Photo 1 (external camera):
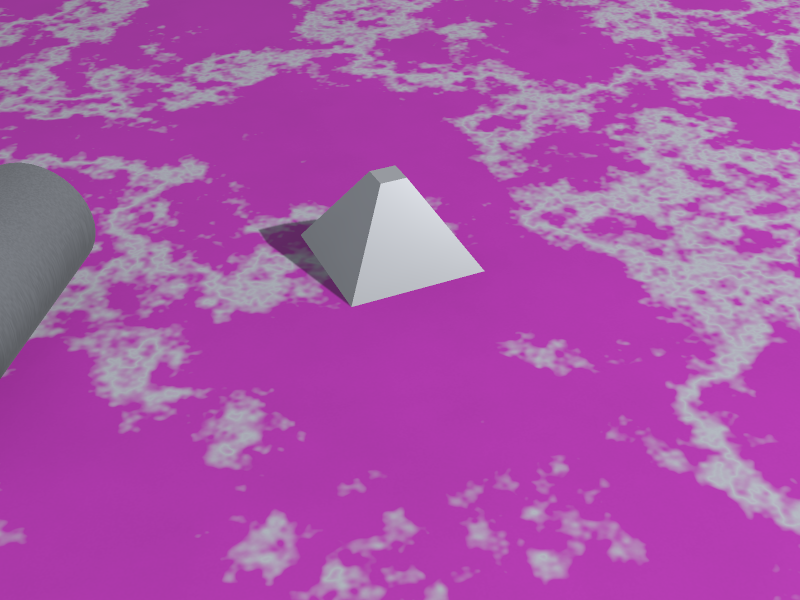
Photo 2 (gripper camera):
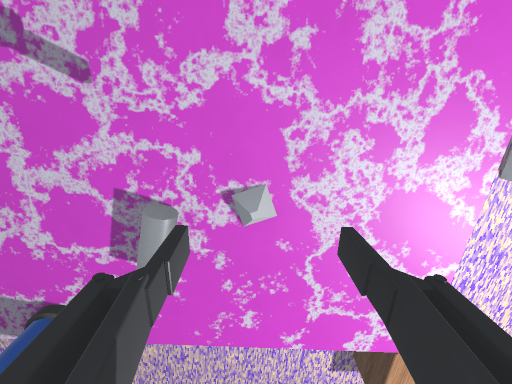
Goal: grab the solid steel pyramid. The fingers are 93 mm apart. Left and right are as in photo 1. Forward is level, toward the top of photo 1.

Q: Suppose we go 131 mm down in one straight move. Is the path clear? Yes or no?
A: Yes
